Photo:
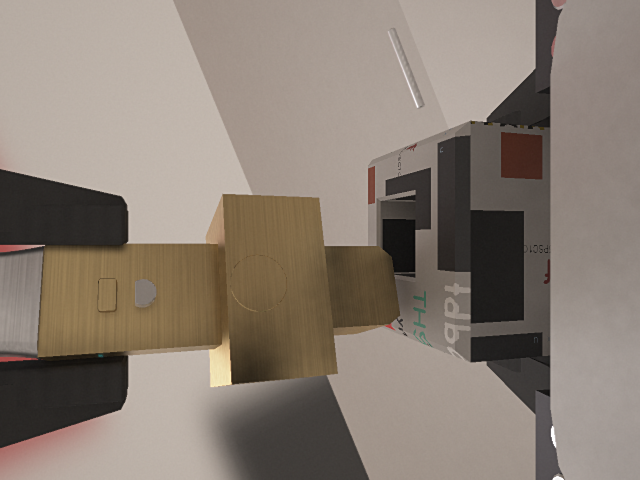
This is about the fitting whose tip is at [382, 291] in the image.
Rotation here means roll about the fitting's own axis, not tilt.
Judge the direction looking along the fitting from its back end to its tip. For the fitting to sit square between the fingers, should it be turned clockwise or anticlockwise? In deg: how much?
17° clockwise
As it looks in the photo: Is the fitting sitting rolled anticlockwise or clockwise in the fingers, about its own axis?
anticlockwise
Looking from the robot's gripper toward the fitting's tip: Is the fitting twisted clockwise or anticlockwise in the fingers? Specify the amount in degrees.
17° anticlockwise
